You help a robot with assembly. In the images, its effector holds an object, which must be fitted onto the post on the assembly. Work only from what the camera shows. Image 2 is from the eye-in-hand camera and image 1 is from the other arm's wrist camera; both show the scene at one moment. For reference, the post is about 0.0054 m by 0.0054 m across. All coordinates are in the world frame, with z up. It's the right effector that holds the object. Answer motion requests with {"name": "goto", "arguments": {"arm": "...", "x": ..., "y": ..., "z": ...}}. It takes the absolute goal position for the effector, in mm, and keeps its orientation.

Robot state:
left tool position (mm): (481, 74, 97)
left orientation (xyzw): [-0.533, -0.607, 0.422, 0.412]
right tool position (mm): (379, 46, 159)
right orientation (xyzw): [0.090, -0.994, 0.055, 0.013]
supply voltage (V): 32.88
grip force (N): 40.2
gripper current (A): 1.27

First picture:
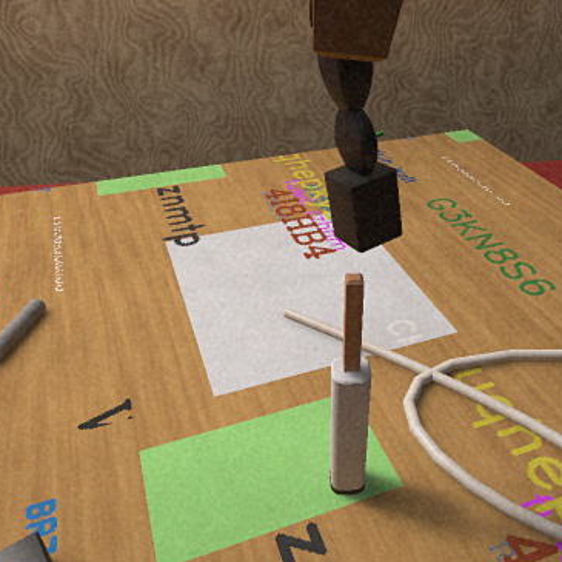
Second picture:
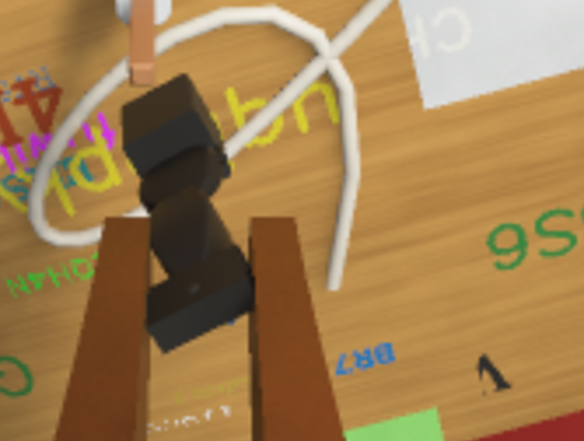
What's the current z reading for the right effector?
159 mm
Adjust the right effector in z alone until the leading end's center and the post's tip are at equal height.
{"name": "goto", "arguments": {"arm": "right", "x": 379, "y": 46, "z": 149}}
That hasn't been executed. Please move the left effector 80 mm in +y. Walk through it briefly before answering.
Now at (481, 74, 97)
Move by (0, 80, 0)
x: 481 + 0 = 481
y: 74 + 80 = 154
z: 97 + 0 = 97
Answer: {"name": "goto", "arguments": {"arm": "left", "x": 481, "y": 154, "z": 97}}
